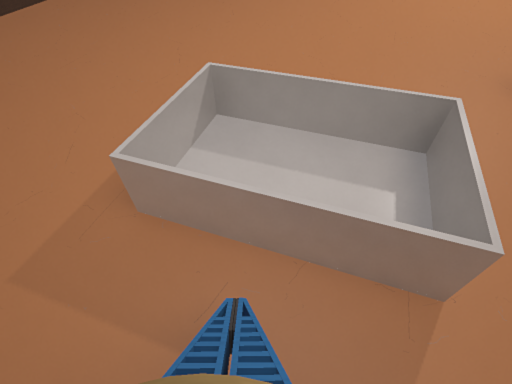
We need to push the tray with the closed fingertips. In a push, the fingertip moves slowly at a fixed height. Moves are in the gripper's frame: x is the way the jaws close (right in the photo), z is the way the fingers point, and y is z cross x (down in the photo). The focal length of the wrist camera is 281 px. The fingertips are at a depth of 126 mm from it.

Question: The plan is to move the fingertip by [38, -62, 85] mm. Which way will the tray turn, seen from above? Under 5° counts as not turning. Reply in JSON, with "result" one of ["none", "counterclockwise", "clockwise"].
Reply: {"result": "none"}

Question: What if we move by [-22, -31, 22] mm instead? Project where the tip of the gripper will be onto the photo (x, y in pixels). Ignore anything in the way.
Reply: [195, 227]

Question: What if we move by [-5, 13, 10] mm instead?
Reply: [228, 320]

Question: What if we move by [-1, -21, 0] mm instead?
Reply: [233, 264]
